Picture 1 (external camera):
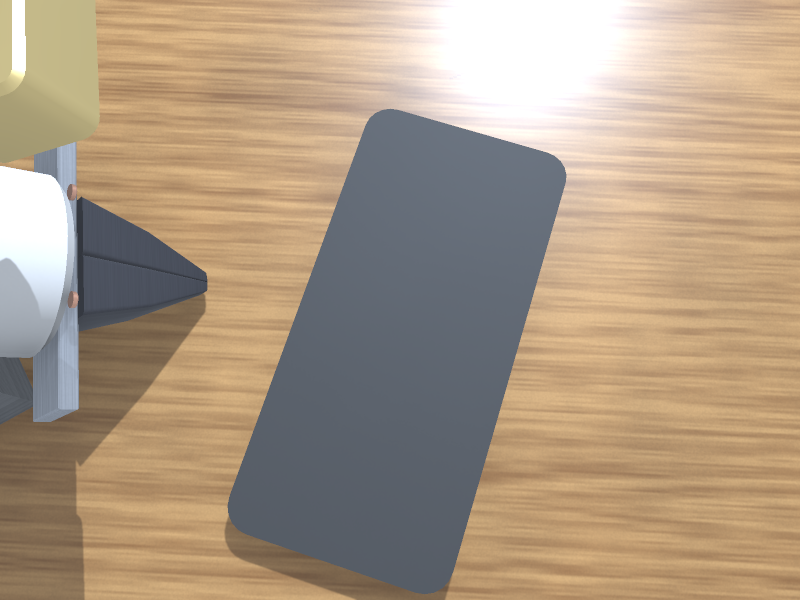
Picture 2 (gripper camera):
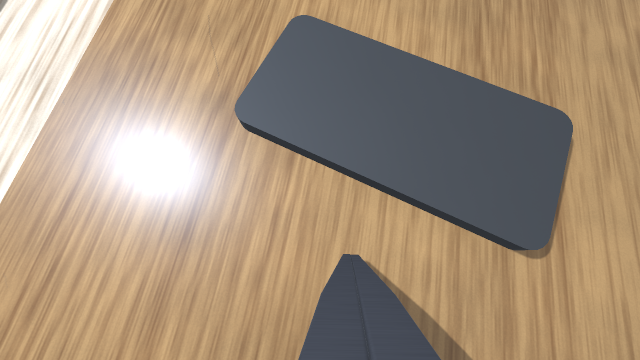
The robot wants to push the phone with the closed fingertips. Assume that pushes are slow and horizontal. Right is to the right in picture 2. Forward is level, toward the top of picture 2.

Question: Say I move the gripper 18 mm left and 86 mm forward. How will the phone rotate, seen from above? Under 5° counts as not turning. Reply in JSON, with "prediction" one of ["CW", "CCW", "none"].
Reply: {"prediction": "CW"}

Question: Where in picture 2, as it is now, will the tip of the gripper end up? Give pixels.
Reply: (312, 95)

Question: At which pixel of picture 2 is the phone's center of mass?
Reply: (399, 120)

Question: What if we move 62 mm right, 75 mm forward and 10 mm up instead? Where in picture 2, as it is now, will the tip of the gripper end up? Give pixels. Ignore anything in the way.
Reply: (469, 102)
